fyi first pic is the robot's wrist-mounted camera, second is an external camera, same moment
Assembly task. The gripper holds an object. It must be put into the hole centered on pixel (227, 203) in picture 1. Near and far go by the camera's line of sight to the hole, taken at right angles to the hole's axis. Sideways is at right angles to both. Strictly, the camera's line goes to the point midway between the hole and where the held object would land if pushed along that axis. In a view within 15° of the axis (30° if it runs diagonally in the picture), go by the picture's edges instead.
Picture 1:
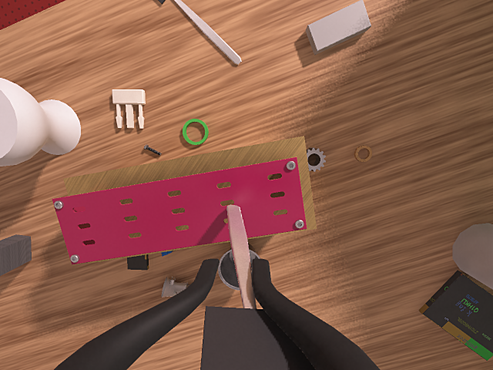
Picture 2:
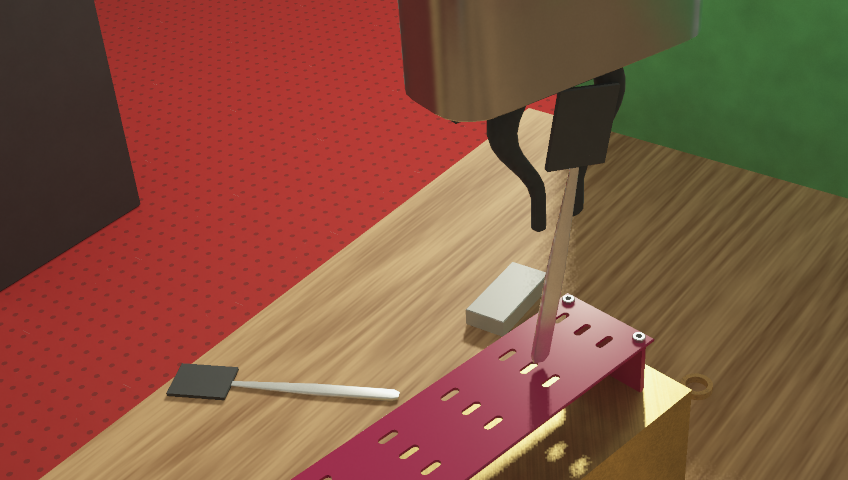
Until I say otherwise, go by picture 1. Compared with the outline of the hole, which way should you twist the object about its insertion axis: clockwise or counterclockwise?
Twist it counterclockwise.

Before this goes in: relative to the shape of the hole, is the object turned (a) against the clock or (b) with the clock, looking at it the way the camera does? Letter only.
b

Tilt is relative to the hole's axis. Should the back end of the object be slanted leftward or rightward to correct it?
It should be slanted leftward.

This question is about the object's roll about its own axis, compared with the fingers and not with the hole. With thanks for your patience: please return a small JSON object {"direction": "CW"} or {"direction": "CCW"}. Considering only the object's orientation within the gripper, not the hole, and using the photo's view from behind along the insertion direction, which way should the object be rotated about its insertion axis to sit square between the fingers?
{"direction": "CCW"}

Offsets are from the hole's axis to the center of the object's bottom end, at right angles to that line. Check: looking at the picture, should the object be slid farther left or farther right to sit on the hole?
Farther left
